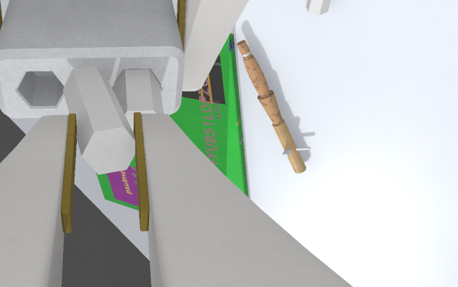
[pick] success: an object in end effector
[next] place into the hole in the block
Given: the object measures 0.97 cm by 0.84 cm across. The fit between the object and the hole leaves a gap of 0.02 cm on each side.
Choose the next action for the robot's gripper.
Swing the object's back end 9.5° to the left and 10.7° further from the camera, pivoting on its leading end. Roll it 2.3° clockwise, as seen from its back end. Move the object 0.0091 m to the left and 0.0030 m further from the camera. Then guide it straight in.

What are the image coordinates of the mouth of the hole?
x=41, y=90

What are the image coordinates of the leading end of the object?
x=86, y=86

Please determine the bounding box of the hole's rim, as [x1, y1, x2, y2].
[18, 72, 64, 107]

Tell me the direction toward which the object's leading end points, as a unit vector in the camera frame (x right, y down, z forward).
[-0.20, -0.50, 0.84]

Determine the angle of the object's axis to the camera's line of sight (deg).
26.9°

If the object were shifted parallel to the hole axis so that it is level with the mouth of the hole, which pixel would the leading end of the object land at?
x=86, y=83

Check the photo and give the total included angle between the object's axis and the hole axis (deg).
14.3°
